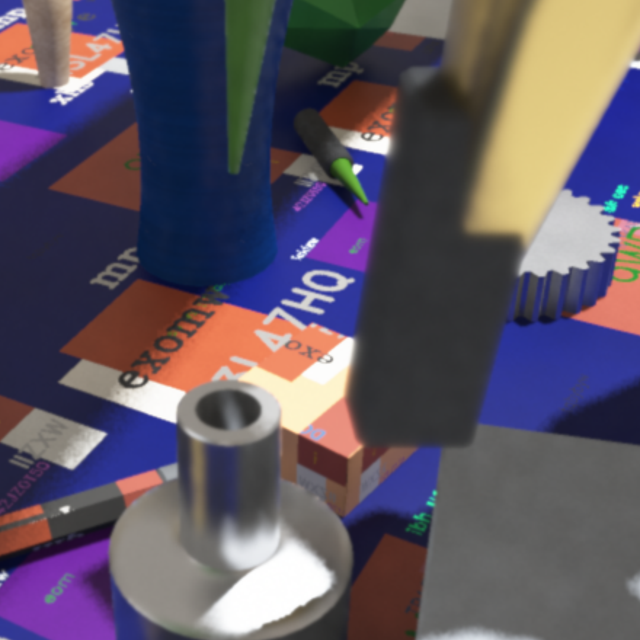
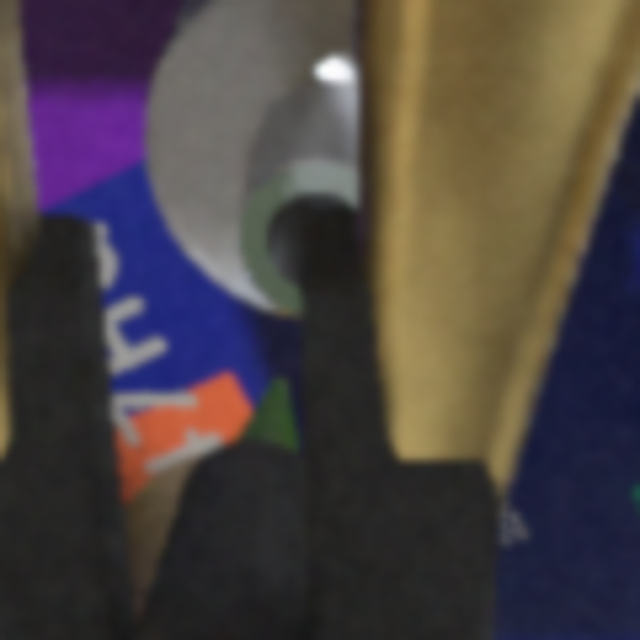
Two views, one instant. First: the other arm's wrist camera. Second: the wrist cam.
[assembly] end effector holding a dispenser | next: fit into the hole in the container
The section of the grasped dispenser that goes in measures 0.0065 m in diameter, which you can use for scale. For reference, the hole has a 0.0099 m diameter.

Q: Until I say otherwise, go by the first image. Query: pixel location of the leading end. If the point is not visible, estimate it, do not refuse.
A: [233, 172]
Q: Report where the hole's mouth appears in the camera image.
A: [228, 409]
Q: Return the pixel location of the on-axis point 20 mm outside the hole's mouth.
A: [227, 295]
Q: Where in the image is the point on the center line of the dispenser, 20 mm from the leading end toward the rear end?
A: [247, 22]
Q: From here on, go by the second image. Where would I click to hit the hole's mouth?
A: [318, 241]
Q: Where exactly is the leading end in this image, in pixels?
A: [278, 385]
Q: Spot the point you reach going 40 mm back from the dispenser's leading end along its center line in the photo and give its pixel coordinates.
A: [233, 603]
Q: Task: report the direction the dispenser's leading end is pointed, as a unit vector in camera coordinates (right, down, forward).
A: [0.02, -0.42, 0.91]
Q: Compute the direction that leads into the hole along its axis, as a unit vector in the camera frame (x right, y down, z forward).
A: [0.01, -0.52, 0.85]
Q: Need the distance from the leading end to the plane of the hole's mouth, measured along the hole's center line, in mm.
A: 37.7 mm
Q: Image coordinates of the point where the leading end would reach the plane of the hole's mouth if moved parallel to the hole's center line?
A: [299, 218]
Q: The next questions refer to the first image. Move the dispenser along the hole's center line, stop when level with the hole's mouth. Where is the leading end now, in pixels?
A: [234, 397]
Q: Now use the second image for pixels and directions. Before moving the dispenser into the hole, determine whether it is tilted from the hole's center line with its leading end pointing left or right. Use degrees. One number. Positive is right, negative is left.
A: +1
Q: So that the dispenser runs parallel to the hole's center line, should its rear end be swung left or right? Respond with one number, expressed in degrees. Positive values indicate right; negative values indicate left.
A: +1
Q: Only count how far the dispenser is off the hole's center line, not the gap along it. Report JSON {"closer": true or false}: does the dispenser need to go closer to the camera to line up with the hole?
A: {"closer": false}
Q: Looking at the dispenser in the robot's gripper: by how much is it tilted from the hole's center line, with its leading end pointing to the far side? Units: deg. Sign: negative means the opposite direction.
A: +7
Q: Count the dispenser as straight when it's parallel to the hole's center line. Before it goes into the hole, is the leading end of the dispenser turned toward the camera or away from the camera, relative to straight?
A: away
